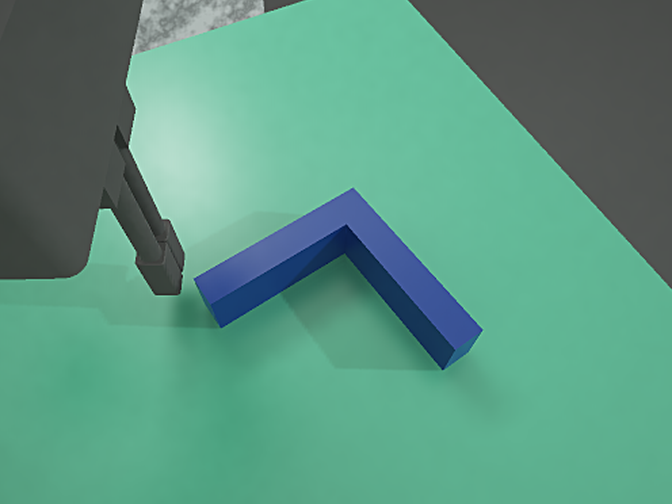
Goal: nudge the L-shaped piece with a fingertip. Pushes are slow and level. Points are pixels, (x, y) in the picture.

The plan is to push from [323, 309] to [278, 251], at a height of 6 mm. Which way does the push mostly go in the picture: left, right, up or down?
up

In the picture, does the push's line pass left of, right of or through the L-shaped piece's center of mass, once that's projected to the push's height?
Left of it

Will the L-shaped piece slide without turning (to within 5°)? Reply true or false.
false
